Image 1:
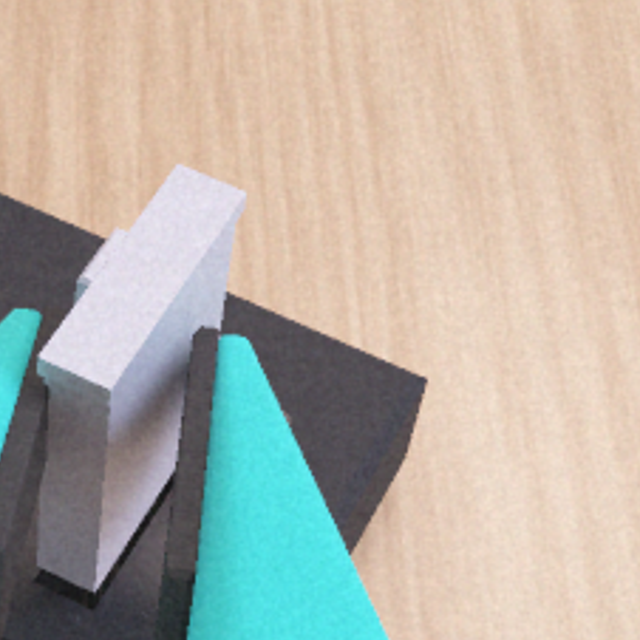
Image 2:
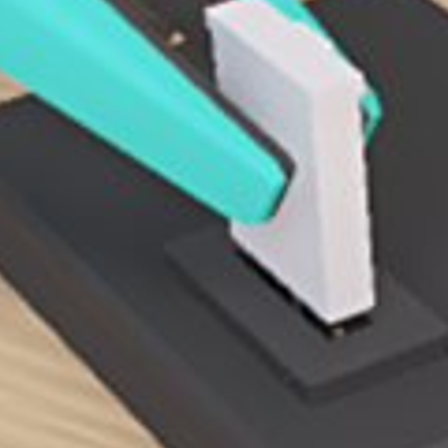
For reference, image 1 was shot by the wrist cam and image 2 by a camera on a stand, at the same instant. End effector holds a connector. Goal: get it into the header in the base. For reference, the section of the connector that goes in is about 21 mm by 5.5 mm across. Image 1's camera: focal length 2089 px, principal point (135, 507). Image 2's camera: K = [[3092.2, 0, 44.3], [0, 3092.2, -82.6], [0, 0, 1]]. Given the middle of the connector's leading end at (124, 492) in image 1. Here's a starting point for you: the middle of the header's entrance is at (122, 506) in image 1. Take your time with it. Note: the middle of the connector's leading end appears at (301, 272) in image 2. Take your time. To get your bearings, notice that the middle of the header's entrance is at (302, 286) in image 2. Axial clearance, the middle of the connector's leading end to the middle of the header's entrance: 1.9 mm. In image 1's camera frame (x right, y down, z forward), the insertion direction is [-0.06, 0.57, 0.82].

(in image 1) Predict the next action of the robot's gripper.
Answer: It's lined up and straight, so guide it straight in.

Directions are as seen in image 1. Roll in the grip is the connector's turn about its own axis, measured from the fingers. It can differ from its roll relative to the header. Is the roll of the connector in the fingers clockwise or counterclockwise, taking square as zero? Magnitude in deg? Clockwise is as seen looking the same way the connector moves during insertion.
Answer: clockwise, 21°
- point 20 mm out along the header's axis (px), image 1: (136, 361)
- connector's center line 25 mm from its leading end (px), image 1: (142, 304)
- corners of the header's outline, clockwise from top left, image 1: (148, 409), (206, 435), (93, 610), (33, 581)
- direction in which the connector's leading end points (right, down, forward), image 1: [-0.06, 0.57, 0.82]
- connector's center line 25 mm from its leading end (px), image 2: (284, 72)
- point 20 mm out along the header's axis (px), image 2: (288, 129)
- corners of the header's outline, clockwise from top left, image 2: (231, 251), (276, 235), (376, 323), (329, 341)
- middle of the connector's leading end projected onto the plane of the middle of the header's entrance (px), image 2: (302, 287)
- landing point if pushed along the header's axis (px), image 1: (122, 505)
